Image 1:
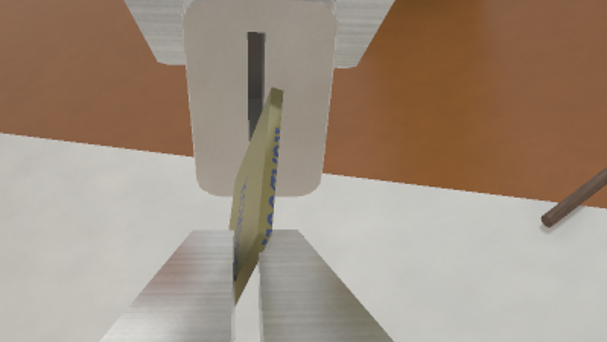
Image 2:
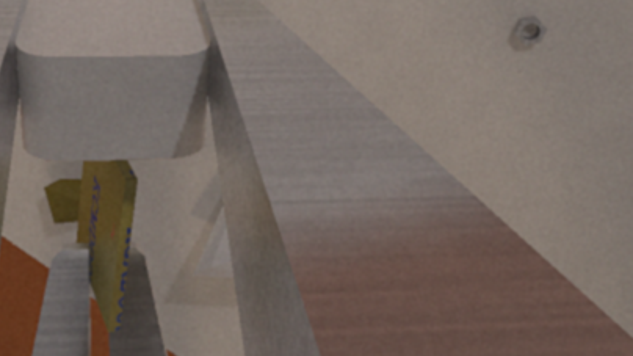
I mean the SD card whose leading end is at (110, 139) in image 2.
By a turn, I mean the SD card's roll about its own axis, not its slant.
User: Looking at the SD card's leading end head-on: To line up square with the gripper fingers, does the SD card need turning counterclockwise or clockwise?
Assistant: clockwise
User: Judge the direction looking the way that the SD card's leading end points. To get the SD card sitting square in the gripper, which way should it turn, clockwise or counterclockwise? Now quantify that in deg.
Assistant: counterclockwise, 16°
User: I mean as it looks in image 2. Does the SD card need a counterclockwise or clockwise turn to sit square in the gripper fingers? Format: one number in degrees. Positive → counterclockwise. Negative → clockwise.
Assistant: -16
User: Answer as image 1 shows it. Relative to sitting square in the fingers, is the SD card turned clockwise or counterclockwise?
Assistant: clockwise
